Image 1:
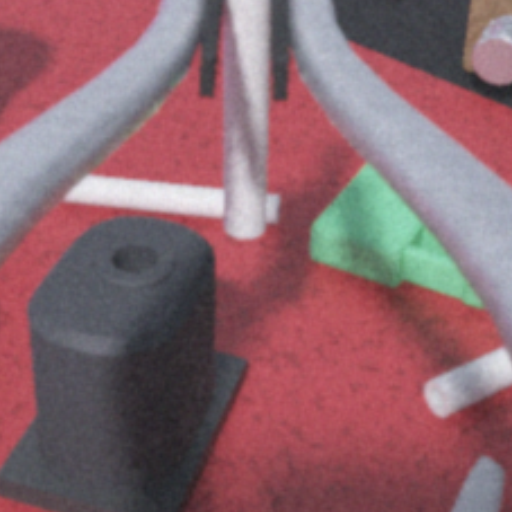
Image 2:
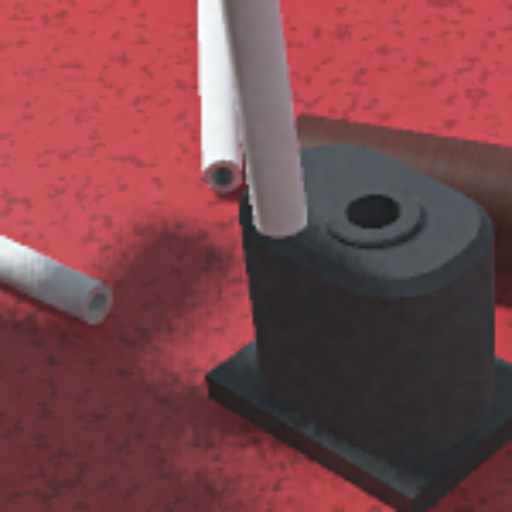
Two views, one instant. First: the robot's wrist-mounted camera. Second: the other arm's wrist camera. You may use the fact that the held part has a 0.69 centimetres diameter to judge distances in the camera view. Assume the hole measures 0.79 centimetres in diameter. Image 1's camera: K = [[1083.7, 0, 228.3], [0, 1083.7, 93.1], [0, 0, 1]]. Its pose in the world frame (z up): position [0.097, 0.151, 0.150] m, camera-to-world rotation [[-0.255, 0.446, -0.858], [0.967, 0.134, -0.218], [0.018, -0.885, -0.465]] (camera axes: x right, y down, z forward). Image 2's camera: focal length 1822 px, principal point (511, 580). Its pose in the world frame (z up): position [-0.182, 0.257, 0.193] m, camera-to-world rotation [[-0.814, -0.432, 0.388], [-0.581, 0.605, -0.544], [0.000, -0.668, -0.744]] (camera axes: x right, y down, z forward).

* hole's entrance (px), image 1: (135, 258)
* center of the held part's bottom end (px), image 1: (245, 225)
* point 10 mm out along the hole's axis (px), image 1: (133, 209)
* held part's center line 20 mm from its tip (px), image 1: (246, 120)
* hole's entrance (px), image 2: (373, 211)
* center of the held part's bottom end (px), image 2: (281, 221)
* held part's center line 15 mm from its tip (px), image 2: (266, 120)
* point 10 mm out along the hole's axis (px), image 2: (369, 151)
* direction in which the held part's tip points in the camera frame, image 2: [0.03, 0.69, 0.72]
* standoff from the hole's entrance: 1.0 cm
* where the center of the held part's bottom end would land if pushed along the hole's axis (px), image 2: (288, 283)
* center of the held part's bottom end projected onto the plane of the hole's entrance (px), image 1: (243, 275)

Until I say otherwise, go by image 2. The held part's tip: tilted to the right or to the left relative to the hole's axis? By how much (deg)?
2° right

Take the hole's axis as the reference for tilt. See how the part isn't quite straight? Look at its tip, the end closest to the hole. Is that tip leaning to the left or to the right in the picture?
Right

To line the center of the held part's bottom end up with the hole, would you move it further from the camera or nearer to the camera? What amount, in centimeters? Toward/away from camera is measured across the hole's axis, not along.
1.4 cm further

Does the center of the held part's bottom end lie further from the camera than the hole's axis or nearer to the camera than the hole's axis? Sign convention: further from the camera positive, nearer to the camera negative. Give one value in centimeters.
-1.4

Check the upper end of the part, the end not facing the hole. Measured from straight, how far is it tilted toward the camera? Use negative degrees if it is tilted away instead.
-2°

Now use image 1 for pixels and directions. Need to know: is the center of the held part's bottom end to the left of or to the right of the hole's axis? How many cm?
1.8 cm right

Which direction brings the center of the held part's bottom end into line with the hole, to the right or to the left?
left
